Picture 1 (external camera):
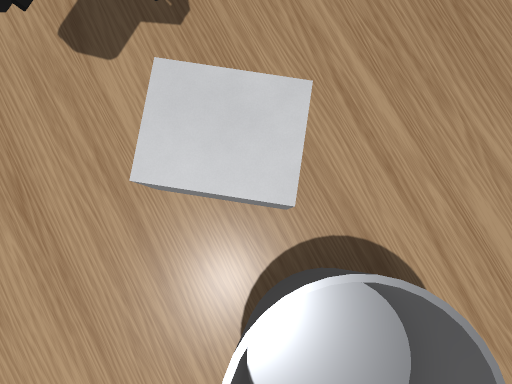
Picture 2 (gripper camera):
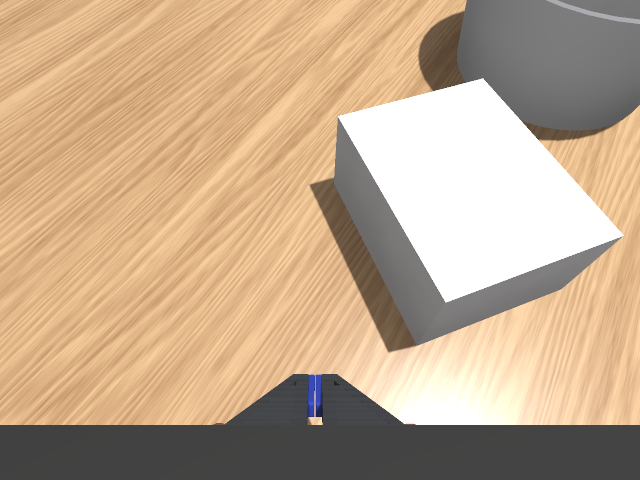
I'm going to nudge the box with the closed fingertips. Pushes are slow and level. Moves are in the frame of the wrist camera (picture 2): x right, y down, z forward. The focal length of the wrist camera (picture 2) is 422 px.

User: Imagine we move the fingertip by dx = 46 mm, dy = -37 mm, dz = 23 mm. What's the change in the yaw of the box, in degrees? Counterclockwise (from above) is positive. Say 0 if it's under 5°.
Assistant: 17

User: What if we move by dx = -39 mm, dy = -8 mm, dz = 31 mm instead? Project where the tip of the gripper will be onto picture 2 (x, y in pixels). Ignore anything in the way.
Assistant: (210, 331)

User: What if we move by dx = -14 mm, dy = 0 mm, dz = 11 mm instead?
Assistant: (271, 369)

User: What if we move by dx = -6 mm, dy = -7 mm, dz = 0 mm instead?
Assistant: (296, 358)

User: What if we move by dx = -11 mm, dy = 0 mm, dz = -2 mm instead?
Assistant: (277, 382)
